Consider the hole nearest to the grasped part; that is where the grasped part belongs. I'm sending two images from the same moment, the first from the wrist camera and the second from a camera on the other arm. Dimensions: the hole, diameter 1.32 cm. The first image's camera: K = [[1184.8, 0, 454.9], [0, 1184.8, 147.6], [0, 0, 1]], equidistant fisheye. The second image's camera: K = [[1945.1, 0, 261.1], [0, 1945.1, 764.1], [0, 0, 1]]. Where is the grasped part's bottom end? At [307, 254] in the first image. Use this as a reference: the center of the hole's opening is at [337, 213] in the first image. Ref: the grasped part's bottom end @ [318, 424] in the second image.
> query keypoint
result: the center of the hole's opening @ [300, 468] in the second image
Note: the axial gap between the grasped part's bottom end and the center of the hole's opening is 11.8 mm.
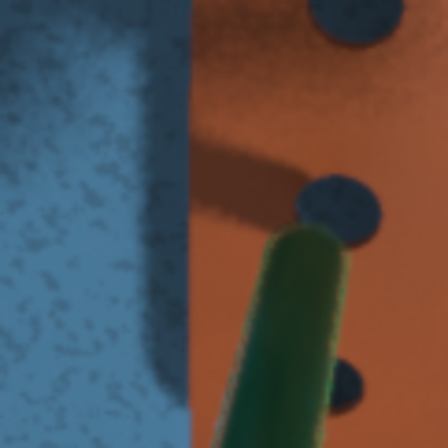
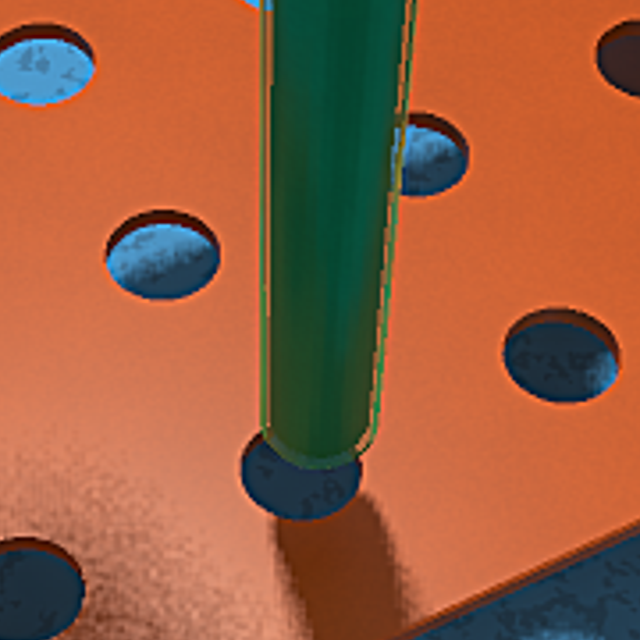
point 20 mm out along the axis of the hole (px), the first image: [323, 291]
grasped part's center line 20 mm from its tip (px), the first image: [289, 339]
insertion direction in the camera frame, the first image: [0.01, -0.46, 0.89]
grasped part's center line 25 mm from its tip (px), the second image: [326, 260]
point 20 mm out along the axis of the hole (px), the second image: [307, 351]
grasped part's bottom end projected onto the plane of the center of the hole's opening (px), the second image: [314, 490]
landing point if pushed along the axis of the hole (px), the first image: [317, 211]
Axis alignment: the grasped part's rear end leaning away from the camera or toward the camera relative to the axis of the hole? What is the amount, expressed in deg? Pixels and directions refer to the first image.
toward, 0.8°
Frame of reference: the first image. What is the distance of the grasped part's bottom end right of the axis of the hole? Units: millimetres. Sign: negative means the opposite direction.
-3
